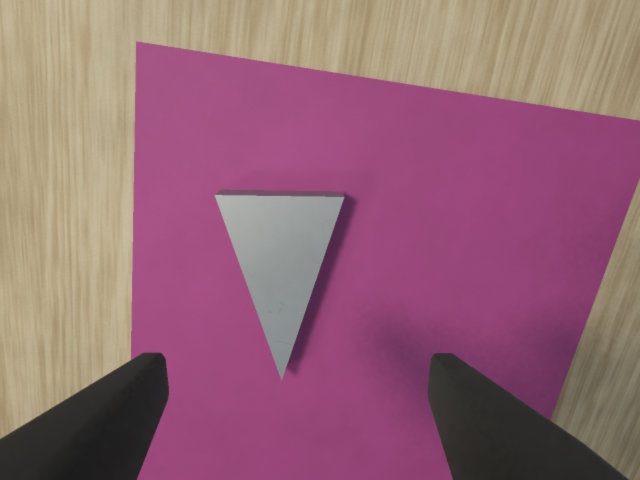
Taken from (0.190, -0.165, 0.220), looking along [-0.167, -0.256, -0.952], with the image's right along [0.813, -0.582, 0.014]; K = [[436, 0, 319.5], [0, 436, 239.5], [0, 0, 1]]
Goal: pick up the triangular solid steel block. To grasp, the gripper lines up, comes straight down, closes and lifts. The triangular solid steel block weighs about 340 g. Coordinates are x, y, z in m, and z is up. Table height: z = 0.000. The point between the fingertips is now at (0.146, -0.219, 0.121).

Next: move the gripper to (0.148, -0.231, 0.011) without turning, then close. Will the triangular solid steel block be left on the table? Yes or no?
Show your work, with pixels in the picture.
Open fingertips: (256, 260) and (391, 260)
Their height above the table: 0.011 m
Way in: a finger hits the triangular solid steel block at (254, 251).
Answer: Yes
